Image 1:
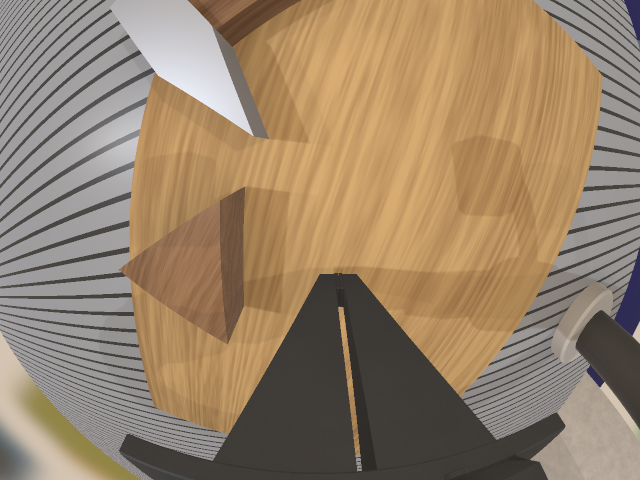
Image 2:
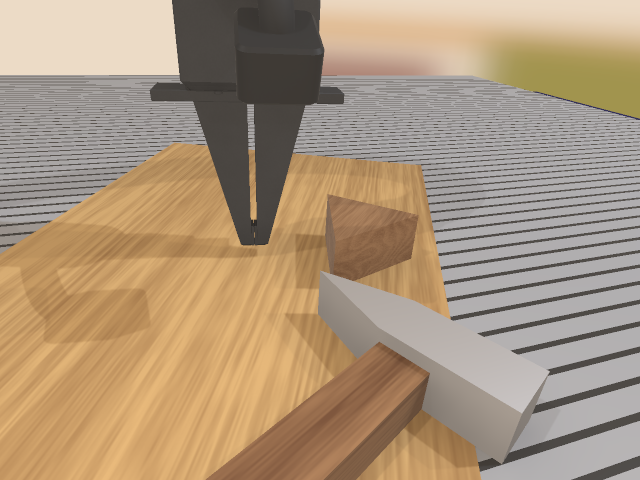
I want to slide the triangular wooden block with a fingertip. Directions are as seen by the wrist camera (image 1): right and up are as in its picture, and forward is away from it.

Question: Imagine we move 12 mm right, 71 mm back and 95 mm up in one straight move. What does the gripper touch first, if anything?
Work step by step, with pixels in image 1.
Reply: Path of the gripper's tip: (337, 282) to (385, 2)
Height above the table: 9 mm to 43 mm
Nothing is in the way.
Answer: Nothing
